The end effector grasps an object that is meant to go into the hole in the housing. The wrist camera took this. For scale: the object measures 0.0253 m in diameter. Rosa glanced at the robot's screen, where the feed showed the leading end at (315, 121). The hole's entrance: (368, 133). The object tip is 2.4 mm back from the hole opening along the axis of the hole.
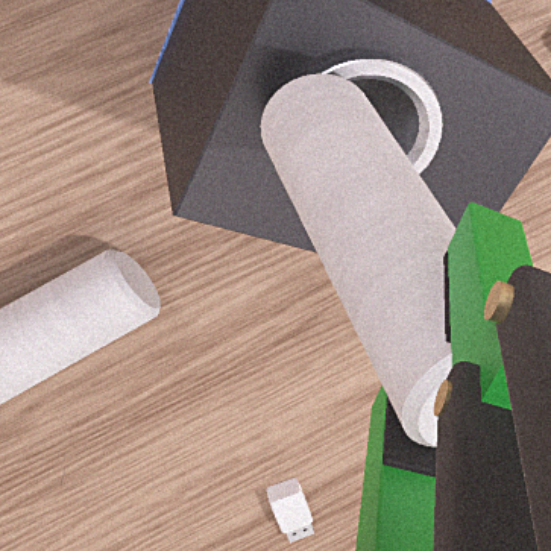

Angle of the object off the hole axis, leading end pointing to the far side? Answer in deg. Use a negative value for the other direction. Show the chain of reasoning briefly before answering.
If it were straight, the object would be seen about 32° from end-on
It's seen about 34° from end-on
Its rear end leans 34 - 32 = 2° to the far side, so its leading end points to the near side
Answer: -2
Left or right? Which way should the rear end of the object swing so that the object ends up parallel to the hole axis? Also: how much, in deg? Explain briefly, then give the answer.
Leading end at (315, 121)
50 mm back along its center line: (393, 255)
If it were straight, that would be at (370, 259)
The difference has a component of 23.3 px right
At about 5.35 px/mm, that's 23.3 / 5.35 = 4.4 mm
Its rear end leans asin(4.4 / 50) = 5° that way, so its leading end points left
Answer: 5° left
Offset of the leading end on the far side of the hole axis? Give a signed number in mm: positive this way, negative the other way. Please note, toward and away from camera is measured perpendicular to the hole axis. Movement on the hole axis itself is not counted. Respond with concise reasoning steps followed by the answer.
Leading end at (315, 121), hole at (368, 133)
Gap along the axis ≈ 2.4 mm
Pushed straight in, it lands at (313, 116)
Its miss has a component of 35.5 px to the near side
Scale that way ≈ 3.8 px/mm
Offset = 35.5 / 3.8 = 9.3 mm
Answer: -9.3
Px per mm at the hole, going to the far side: 3.6
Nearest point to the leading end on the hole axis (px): (370, 139)
